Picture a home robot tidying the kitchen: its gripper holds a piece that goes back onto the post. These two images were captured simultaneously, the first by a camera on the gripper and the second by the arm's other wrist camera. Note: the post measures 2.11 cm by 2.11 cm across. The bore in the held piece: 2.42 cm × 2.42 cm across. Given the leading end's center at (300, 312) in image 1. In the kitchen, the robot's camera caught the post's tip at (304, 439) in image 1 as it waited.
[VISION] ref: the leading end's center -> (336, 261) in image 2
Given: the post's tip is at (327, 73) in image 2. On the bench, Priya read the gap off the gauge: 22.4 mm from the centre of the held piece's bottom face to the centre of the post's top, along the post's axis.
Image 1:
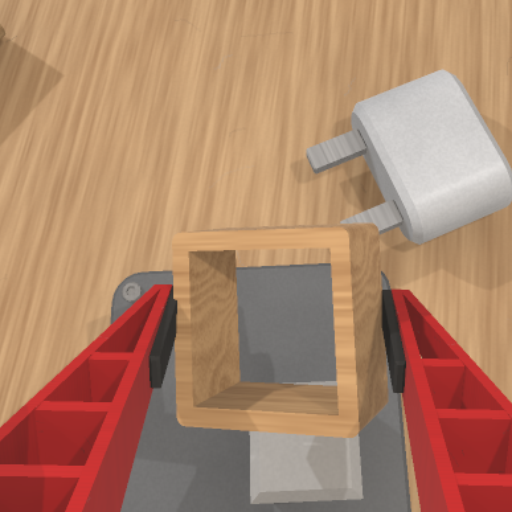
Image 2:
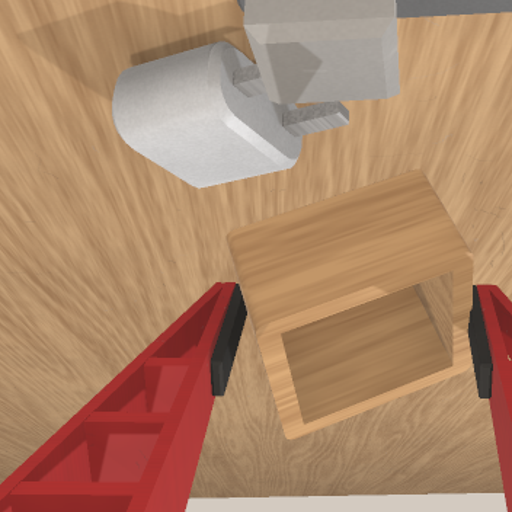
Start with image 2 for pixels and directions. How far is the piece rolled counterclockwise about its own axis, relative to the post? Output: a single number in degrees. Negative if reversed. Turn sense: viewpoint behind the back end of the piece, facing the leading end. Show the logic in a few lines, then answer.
Across its leading end, its midline runs from (242, 294) to (425, 230)
Matched to the post, that would run from (243, 298) to (425, 227)
So it's rolled about 3° clockwise
Answer: -3
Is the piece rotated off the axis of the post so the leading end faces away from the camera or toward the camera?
Away
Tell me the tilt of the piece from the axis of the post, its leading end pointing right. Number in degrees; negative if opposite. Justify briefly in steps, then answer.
Leading end at (336, 261)
10 mm back along its center line: (358, 312)
If it were straight, that would be at (336, 326)
The difference has a component of 21.6 px right
At about 6.74 px/mm, that's 21.6 / 6.74 = 3.2 mm
Its back end leans asin(3.2 / 10) = 19° that way, so its leading end points left
Answer: -19
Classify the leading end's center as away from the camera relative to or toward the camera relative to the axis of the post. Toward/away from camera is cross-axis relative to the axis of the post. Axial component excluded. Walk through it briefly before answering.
Leading end at (336, 261), post at (327, 73)
Gap along the axis ≈ 22.4 mm
Pushed straight on, it lands at (336, 134)
Its miss has a component of 61.1 px away from the camera
Scale that way ≈ 3.1 px/mm
Offset = 61.1 / 3.1 = 19.7 mm
Answer: Away
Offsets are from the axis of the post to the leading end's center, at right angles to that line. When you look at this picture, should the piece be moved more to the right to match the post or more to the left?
left
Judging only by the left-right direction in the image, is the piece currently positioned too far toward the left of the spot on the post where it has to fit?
No
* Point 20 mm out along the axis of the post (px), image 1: (301, 436)
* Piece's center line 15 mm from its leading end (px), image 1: (264, 327)
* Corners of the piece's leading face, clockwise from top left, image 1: (219, 228), (378, 222), (389, 407), (225, 398)
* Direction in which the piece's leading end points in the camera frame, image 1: [0.36, 0.09, 0.93]
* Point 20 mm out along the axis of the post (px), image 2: (326, 197)
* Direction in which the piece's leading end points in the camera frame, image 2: [-0.36, -0.60, 0.71]
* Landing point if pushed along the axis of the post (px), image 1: (302, 333)
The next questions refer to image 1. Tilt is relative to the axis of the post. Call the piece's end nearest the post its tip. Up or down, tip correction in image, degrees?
Down 18°
